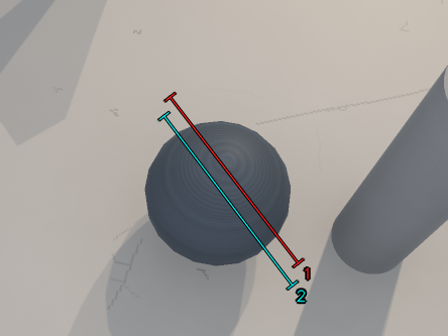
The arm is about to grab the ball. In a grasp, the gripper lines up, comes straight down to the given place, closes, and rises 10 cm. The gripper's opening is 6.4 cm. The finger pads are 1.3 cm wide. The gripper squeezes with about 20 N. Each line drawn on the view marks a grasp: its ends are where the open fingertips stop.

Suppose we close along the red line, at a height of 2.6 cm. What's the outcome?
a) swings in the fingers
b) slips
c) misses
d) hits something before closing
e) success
e
